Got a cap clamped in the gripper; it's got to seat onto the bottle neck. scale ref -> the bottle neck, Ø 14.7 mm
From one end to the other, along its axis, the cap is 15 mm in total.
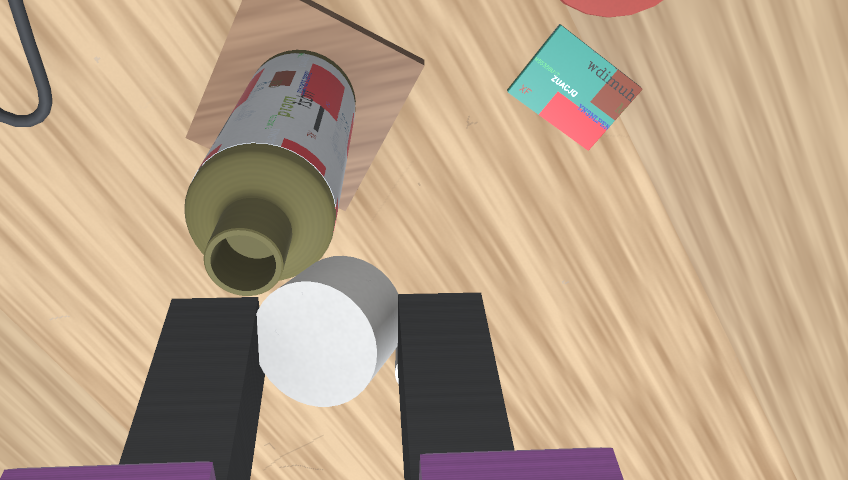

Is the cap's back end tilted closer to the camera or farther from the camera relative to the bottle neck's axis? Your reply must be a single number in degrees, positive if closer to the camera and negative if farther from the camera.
9

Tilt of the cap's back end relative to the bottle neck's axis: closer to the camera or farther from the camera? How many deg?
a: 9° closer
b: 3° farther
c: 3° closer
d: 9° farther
a

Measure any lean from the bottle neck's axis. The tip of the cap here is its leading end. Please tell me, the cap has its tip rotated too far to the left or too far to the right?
Too far to the right.

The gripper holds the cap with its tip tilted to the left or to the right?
The tip is tilted to the right.
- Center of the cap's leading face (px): (347, 313)
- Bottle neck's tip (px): (243, 263)
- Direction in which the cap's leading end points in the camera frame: [0.26, -0.25, 0.93]
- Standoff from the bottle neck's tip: 12.7 mm
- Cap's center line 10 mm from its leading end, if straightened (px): (343, 348)
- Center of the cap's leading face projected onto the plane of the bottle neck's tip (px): (352, 274)
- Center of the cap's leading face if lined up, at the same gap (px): (229, 301)
